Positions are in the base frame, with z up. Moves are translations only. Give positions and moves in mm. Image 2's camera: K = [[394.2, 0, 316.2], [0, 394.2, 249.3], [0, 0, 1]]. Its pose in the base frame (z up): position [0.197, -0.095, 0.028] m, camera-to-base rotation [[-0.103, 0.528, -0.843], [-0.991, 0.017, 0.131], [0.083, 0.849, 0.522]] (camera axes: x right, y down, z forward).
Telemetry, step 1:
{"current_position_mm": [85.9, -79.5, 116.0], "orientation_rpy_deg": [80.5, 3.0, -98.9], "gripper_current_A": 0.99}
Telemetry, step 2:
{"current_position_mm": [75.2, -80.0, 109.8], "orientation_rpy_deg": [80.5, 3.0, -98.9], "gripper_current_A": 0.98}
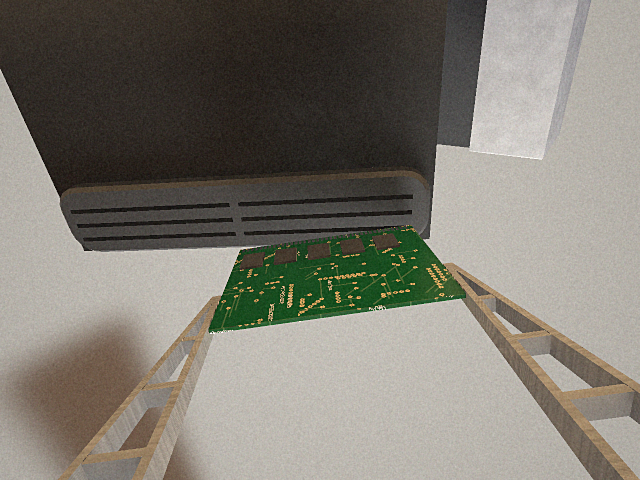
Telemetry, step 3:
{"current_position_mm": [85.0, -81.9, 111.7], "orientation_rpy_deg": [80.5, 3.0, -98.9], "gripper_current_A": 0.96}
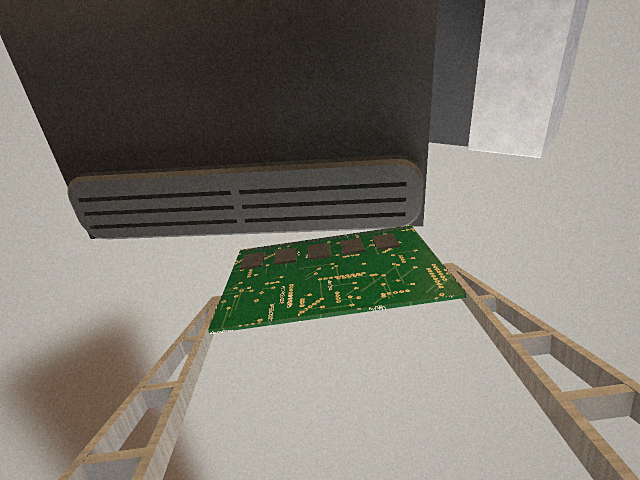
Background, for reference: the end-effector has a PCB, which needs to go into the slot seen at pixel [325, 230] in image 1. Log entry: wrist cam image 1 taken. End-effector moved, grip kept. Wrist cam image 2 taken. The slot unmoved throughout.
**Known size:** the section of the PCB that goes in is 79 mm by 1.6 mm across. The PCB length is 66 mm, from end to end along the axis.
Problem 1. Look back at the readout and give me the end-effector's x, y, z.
[85.0, -81.9, 111.7]
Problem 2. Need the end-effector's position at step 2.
[75.2, -80.0, 109.8]
